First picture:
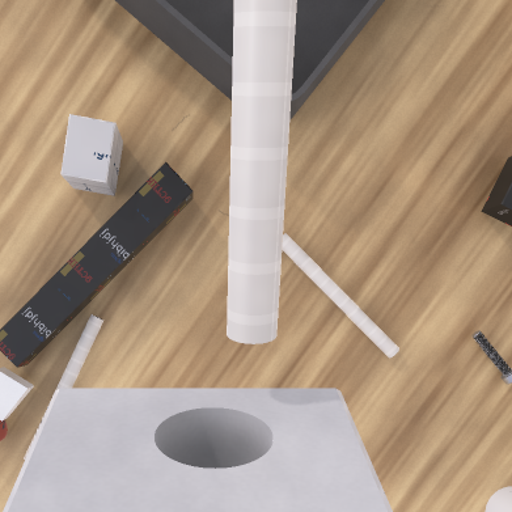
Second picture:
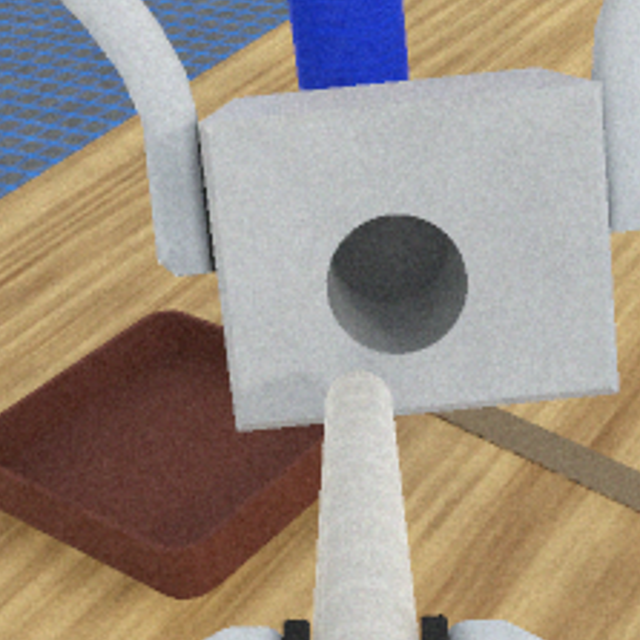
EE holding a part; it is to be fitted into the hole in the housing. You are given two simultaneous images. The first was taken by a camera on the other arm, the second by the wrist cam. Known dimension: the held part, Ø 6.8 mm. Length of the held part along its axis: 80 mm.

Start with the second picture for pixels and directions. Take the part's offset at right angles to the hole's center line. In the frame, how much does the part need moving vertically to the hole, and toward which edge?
10.5 mm, toward the top edge
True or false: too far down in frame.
True
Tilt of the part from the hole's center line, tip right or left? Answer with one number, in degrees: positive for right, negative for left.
0.0
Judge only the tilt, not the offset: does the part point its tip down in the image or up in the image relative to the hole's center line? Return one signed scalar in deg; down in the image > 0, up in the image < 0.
0.0
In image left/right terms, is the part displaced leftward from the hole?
Yes
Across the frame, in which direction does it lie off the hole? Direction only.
left
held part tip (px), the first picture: (251, 334)
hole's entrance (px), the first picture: (213, 435)
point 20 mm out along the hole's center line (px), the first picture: (215, 285)
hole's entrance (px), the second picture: (397, 285)
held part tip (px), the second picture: (358, 402)
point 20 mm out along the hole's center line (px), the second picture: (404, 323)
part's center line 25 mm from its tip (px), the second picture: (360, 478)
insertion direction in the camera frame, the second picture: [-0.02, -0.24, 0.97]
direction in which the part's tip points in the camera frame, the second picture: [-0.02, -0.24, 0.97]
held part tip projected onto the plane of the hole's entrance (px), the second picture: (358, 379)
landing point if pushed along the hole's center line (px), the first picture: (249, 399)
